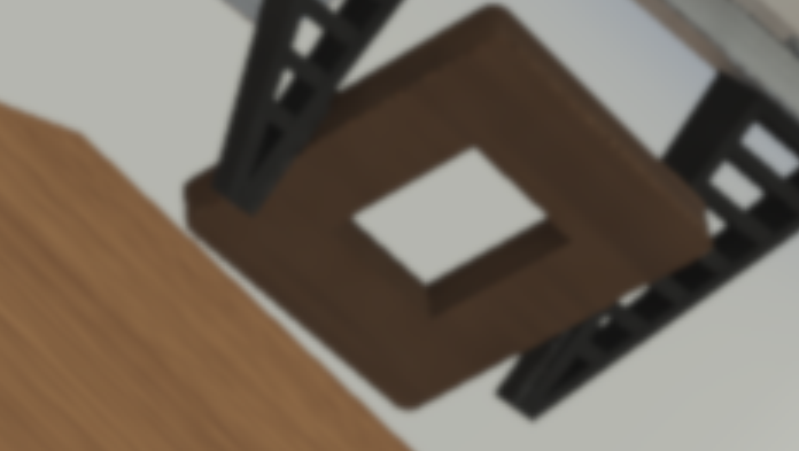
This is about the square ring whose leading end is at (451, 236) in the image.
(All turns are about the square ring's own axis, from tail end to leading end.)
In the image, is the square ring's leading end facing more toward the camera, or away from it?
Toward
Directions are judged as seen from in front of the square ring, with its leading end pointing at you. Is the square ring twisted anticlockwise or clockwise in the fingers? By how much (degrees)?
Clockwise, 5°
